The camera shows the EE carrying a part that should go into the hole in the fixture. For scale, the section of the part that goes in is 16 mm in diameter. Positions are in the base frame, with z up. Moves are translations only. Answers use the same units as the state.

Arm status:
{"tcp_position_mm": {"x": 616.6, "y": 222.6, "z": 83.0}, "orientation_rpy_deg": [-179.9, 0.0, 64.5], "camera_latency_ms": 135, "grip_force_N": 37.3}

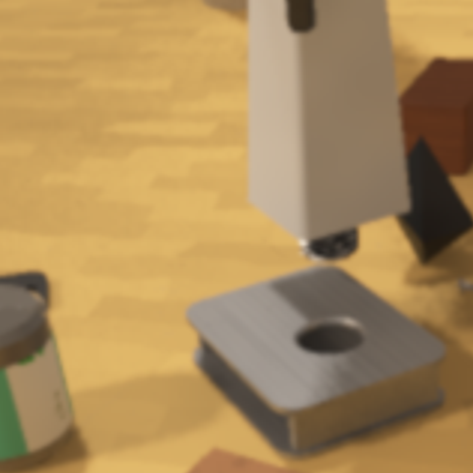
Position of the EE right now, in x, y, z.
{"x": 616.6, "y": 222.6, "z": 83.0}
